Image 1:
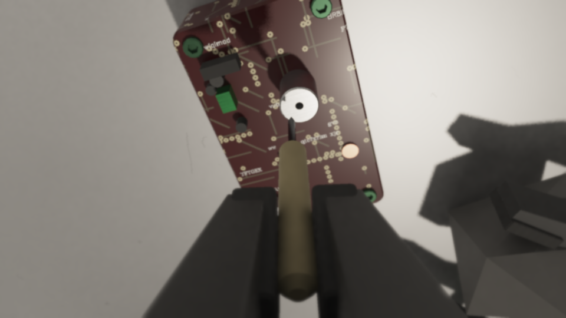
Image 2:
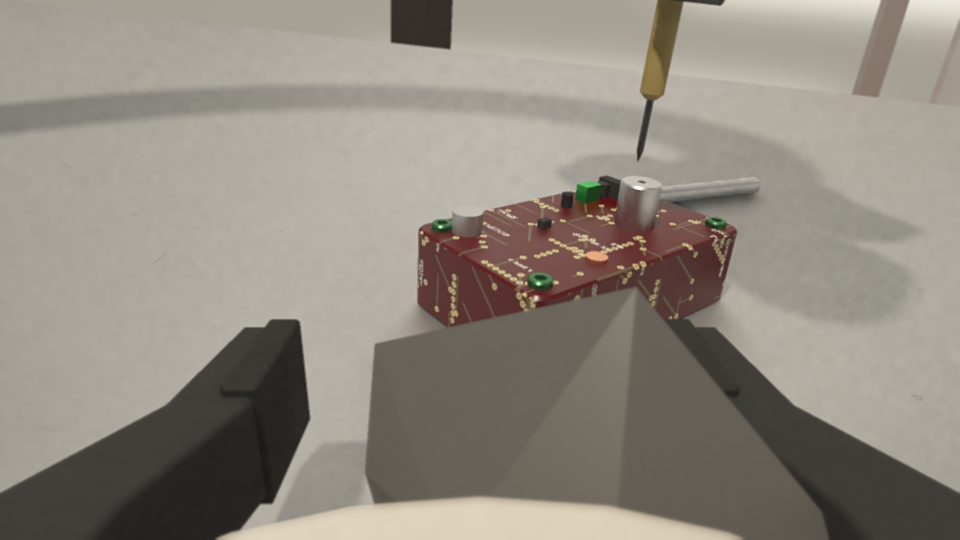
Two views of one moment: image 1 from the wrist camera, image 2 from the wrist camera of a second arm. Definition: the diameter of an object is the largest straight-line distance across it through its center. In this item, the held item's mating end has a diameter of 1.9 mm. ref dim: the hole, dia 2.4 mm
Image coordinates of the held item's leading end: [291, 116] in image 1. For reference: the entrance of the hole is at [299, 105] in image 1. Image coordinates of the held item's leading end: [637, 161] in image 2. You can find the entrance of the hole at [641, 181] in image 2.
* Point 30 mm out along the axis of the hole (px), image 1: [304, 171]
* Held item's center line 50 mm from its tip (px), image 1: [296, 258]
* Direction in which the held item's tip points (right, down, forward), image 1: [0.00, -0.54, 0.84]
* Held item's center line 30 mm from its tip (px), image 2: [662, 41]
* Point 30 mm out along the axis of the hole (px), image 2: [662, 63]
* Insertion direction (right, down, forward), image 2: [-0.06, 0.90, 0.43]
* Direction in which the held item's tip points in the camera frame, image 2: [-0.10, 0.91, 0.41]
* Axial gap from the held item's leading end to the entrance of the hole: 4.9 mm
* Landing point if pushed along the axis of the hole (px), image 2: [634, 179]
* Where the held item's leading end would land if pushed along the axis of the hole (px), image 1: [290, 108]
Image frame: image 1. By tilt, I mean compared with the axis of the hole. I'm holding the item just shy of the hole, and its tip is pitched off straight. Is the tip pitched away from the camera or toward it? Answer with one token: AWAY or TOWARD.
AWAY
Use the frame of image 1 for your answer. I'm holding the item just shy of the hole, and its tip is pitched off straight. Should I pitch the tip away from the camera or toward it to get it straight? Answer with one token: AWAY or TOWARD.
TOWARD
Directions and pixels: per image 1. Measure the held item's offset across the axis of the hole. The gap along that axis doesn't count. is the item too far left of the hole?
yes
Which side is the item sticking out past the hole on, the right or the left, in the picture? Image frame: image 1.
left
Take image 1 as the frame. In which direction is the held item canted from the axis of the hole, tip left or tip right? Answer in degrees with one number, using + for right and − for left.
0
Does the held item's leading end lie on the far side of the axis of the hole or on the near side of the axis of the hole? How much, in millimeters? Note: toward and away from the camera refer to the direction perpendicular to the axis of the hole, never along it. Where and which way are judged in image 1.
Far side, 0.5 mm
